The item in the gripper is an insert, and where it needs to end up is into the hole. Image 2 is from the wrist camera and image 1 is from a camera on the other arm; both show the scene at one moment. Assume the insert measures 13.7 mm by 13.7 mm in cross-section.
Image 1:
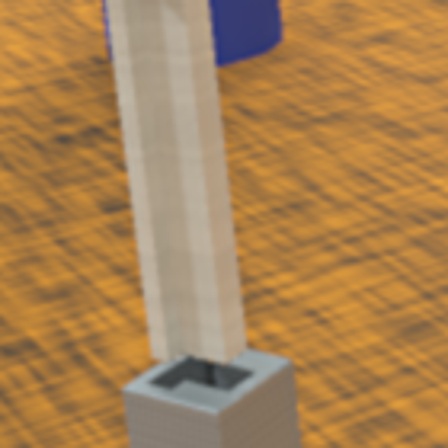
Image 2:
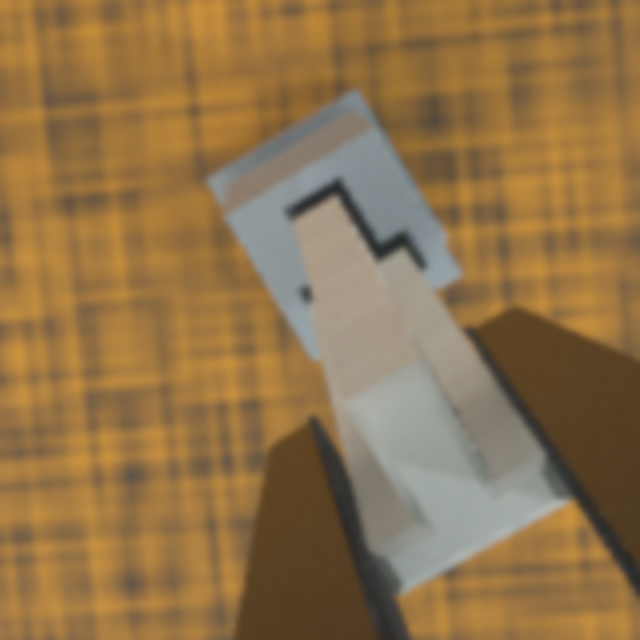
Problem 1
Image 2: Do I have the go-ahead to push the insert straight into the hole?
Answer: Yes. It's lined up and straight, so slide it straight in.
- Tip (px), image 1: (207, 353)
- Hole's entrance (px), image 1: (208, 372)
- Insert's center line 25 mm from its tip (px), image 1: (191, 226)
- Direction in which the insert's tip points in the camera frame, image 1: [0.05, 0.94, 0.32]
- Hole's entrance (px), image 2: (343, 245)
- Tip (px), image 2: (342, 254)
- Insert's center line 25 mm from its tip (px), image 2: (357, 290)
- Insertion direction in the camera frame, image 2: [0.10, -0.11, 0.99]
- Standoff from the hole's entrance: 3.4 mm
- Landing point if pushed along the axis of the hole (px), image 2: (340, 250)
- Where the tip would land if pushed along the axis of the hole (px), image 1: (209, 370)
